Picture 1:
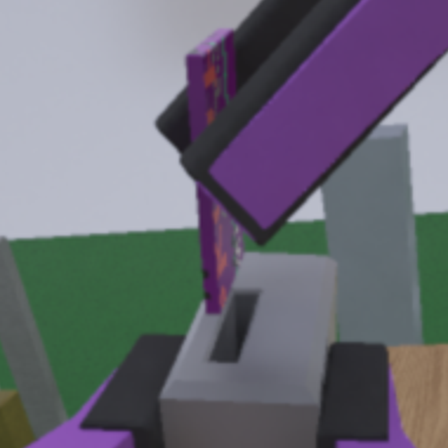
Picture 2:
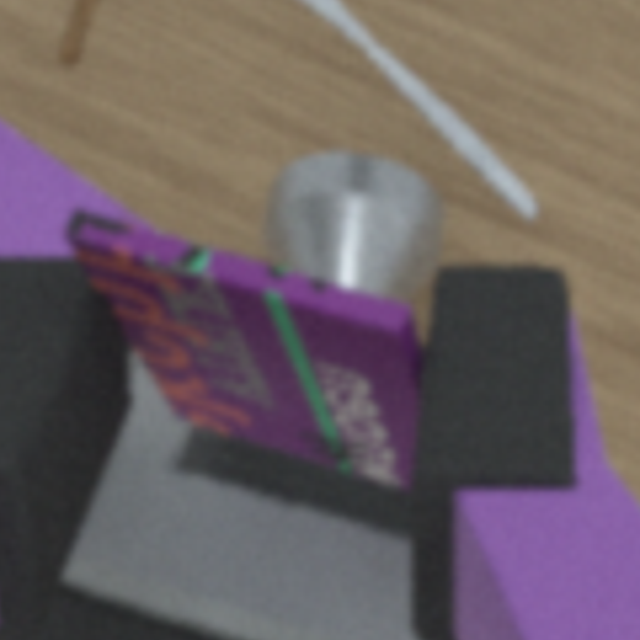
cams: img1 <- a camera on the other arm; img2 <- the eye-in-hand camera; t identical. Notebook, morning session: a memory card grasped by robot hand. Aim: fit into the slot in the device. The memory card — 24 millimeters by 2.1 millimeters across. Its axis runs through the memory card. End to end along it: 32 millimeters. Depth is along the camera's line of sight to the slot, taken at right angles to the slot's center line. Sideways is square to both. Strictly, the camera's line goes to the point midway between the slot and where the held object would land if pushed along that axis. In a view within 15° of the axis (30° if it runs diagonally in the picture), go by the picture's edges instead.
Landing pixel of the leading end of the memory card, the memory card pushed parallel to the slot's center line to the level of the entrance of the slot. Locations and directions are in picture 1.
(228, 322)
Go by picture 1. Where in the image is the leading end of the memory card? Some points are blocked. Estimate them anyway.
(226, 283)
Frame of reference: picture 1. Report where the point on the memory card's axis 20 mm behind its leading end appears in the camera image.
(217, 140)
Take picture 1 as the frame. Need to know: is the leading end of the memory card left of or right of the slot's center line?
left
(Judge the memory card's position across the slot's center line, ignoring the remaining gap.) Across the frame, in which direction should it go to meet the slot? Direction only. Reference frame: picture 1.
right
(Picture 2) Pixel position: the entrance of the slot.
(324, 486)
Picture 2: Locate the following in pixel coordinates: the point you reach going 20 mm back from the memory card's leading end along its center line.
(269, 345)
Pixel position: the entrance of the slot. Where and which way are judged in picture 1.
(235, 322)
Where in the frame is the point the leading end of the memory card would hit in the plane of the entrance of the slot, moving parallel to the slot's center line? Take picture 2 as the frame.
(328, 476)
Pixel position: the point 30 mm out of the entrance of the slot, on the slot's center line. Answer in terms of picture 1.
(222, 111)
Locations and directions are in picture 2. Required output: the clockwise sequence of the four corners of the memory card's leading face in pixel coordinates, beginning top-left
(186, 395), (458, 479), (449, 502), (176, 418)
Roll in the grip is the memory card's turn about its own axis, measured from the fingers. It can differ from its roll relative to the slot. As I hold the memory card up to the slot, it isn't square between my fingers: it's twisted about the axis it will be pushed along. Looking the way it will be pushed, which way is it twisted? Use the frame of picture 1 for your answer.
Clockwise
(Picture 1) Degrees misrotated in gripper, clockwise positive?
+18°
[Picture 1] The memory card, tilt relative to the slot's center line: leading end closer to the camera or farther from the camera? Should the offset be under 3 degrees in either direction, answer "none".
none
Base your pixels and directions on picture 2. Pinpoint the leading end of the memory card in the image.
(316, 448)
